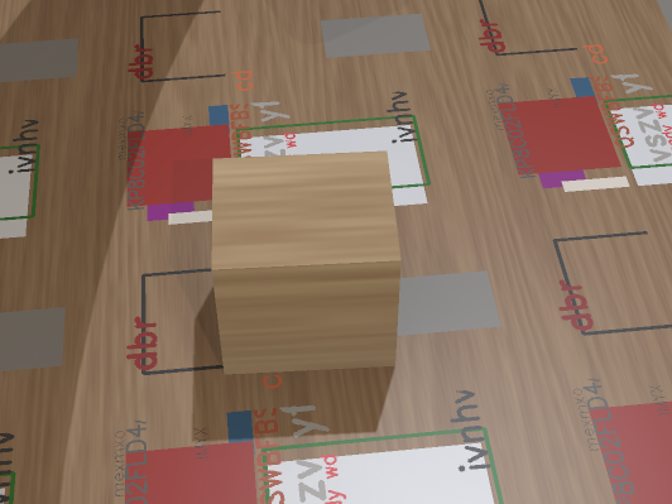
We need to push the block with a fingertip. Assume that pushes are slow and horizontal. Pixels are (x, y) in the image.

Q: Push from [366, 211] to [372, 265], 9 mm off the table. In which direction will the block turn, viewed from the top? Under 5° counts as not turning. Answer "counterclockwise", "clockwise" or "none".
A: clockwise
